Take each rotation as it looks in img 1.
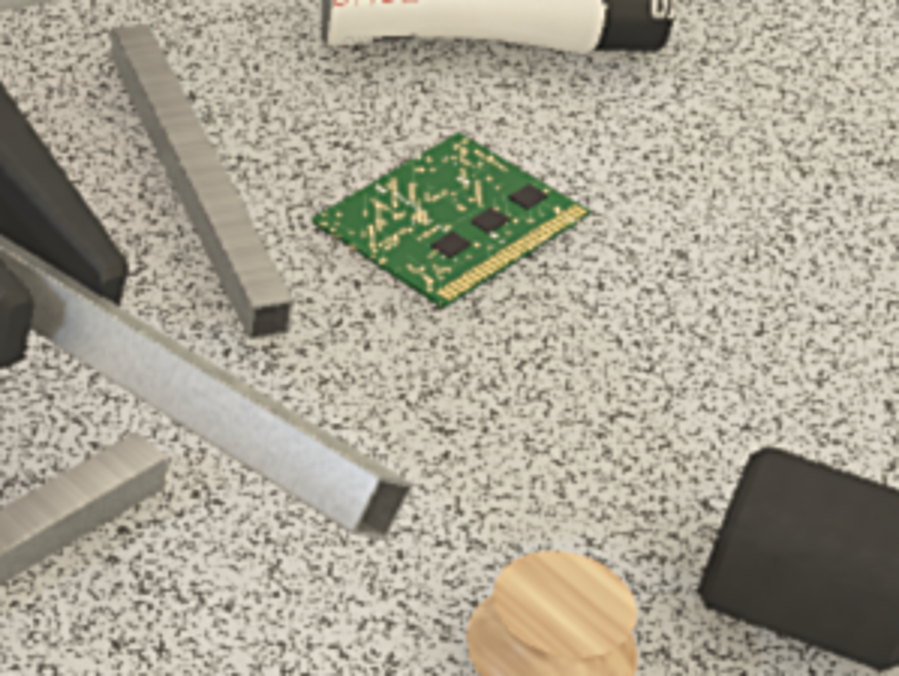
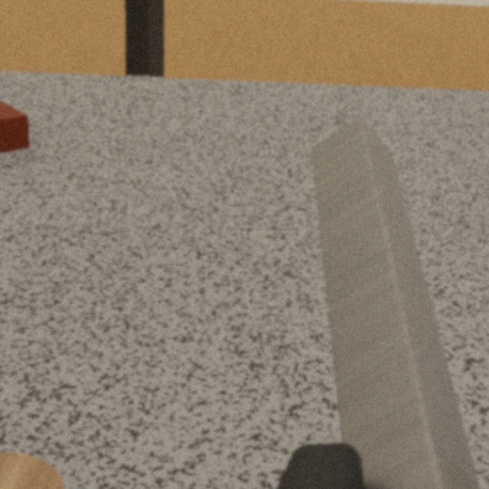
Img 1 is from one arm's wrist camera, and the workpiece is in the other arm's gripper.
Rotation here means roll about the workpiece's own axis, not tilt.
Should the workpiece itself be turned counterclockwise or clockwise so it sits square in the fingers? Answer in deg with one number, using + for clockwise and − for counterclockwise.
-29
